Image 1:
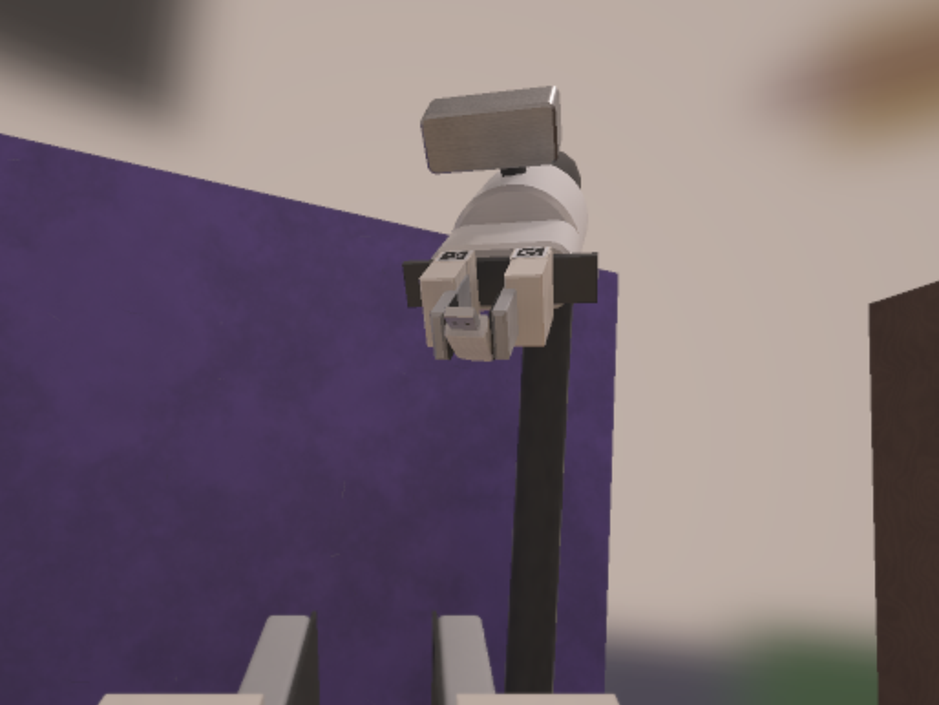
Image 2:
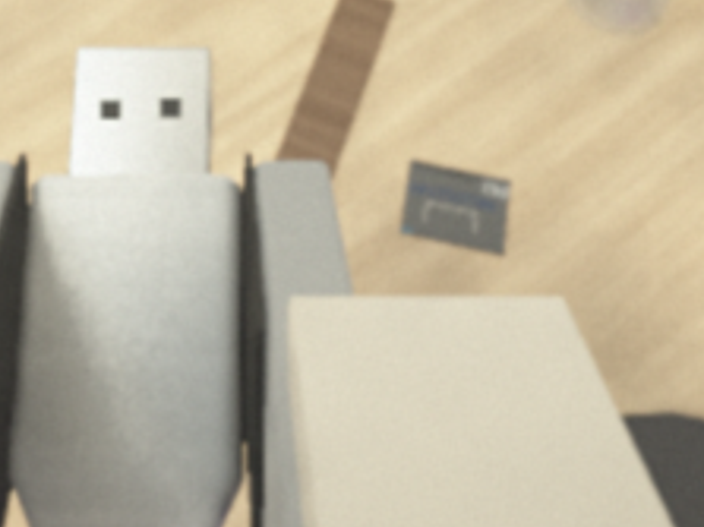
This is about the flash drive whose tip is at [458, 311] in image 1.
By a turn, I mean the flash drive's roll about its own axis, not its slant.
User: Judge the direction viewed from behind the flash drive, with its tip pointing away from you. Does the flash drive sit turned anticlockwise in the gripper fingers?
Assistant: Yes
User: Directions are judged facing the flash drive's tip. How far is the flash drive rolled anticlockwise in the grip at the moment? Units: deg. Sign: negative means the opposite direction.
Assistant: -4.6
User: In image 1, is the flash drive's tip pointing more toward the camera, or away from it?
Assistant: Toward
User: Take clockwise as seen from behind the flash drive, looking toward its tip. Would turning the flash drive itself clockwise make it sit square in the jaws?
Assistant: Yes
